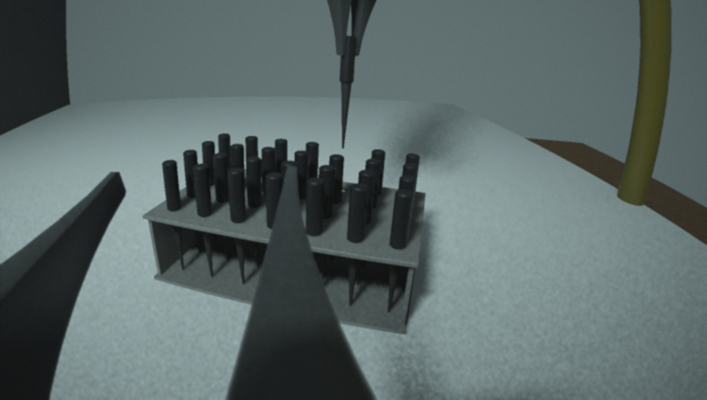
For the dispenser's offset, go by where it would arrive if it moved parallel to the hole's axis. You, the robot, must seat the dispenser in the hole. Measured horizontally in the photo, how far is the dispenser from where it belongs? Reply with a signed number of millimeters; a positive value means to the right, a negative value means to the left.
-2 mm

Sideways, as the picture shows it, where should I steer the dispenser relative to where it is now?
Further right
